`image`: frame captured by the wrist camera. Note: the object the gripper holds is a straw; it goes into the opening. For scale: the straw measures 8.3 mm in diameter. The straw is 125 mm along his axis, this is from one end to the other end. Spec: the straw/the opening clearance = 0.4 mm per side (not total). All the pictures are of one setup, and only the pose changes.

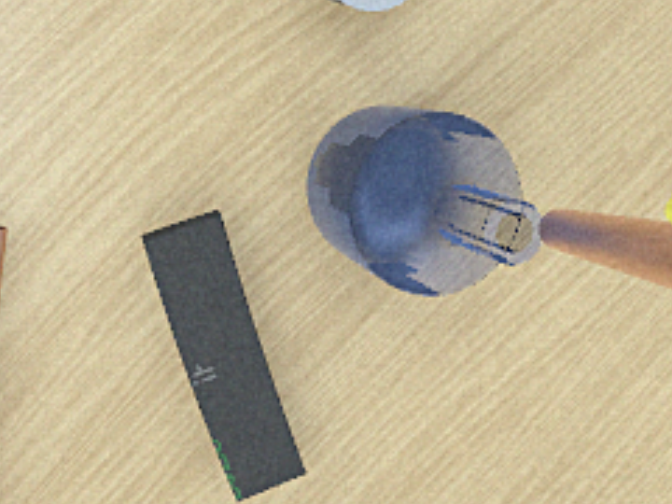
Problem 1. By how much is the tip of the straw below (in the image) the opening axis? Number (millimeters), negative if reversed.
-3.7
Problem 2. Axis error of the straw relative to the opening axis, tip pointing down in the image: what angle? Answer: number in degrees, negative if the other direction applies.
1
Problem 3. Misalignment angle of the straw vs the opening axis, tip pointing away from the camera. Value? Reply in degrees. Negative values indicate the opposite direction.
18
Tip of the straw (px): (559, 229)
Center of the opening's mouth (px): (514, 232)
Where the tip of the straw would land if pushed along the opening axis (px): (511, 213)

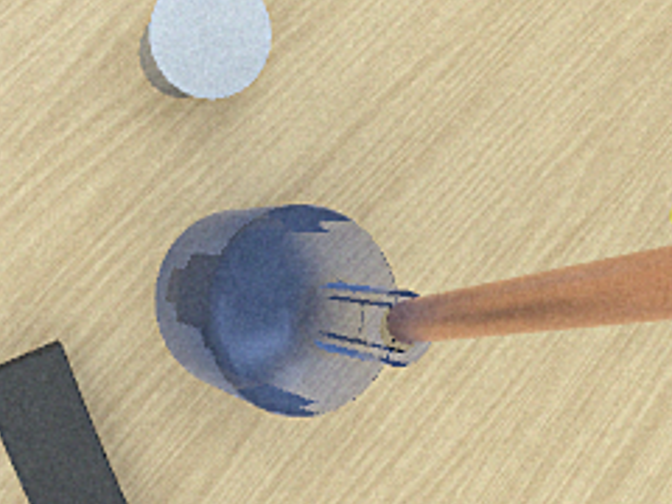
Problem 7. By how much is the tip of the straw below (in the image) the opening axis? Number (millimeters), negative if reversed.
-1.4
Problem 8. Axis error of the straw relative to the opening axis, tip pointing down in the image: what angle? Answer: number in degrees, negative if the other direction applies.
6
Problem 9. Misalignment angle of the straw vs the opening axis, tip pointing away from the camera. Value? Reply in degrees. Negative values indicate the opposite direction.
10
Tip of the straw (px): (407, 321)
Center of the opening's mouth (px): (400, 328)
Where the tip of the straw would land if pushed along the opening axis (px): (405, 321)

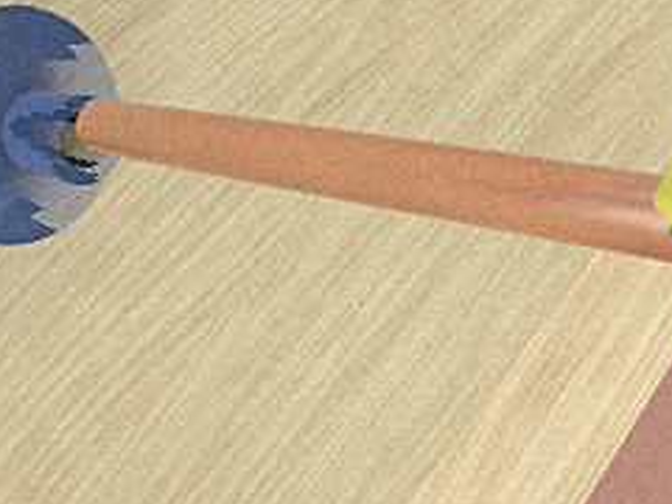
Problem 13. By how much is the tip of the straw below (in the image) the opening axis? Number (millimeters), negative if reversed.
-2.7
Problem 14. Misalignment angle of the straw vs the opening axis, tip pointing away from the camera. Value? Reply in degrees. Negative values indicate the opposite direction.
-14
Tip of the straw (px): (97, 125)
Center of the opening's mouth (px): (84, 140)
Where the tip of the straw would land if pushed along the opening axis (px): (76, 121)

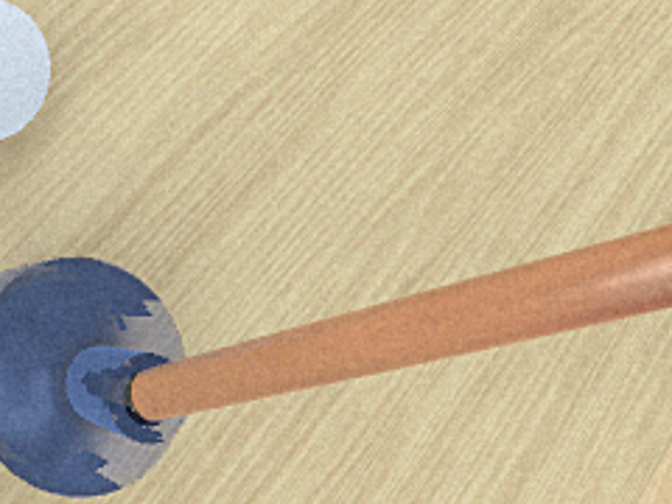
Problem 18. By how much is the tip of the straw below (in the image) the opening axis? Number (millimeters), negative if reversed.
-0.7
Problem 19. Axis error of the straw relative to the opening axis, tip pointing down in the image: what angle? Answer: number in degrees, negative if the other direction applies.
15
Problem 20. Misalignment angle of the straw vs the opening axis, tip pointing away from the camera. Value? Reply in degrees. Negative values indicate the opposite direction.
-12
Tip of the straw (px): (152, 395)
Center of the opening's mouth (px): (149, 398)
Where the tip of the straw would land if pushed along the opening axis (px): (144, 392)

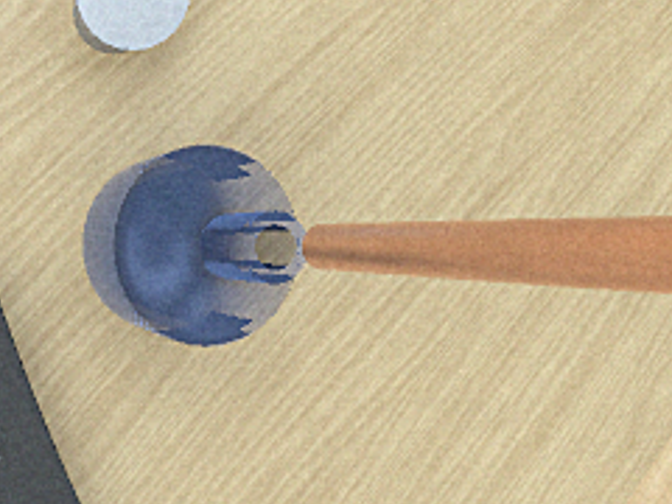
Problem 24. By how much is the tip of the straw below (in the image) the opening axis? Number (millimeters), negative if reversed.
-0.3
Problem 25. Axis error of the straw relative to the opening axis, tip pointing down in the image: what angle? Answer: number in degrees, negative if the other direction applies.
0
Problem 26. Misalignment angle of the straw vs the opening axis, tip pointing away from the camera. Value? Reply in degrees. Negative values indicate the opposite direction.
0
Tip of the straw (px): (322, 246)
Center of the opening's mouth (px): (275, 247)
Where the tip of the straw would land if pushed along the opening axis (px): (276, 245)

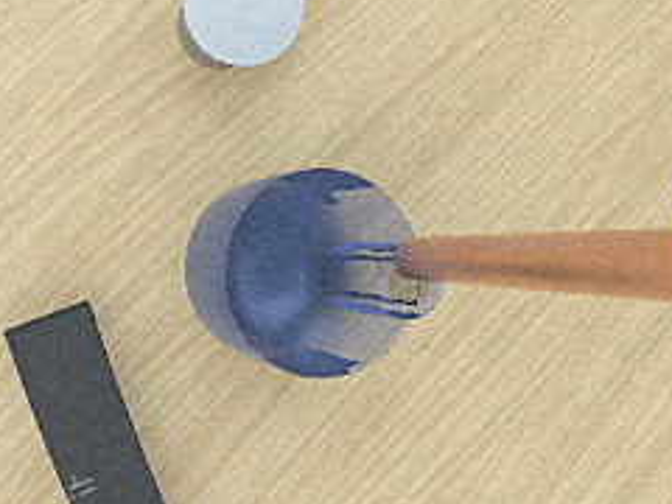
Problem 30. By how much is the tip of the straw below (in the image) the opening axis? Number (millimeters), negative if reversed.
-4.4
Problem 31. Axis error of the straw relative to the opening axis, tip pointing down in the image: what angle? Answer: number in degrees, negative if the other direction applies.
0
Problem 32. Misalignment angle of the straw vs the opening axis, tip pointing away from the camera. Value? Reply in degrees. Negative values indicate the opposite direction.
6
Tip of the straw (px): (414, 258)
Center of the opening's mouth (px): (409, 281)
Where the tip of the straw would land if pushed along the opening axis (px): (413, 258)

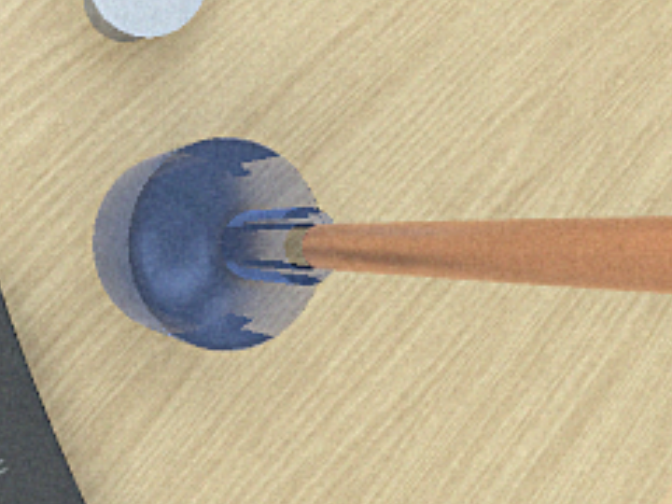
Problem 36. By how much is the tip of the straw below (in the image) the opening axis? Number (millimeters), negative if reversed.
0.0
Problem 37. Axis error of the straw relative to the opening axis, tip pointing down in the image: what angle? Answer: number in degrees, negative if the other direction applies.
0
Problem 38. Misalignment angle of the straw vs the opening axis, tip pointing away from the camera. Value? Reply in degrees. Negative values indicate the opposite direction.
0
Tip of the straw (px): (322, 246)
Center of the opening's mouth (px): (306, 246)
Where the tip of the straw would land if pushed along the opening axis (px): (306, 246)

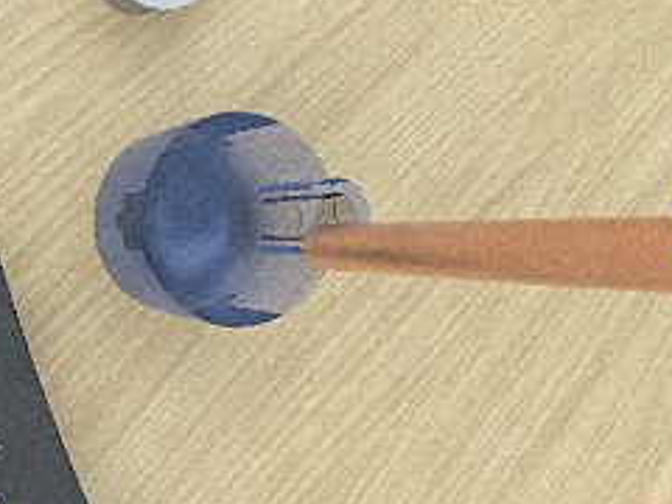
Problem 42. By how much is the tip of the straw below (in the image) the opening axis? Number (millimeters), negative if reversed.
5.3
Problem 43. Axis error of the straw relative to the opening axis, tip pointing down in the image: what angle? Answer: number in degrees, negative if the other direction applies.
0
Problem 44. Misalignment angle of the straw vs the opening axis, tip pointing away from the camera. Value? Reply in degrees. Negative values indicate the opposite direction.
3
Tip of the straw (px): (322, 246)
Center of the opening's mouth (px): (336, 217)
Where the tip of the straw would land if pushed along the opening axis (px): (314, 246)
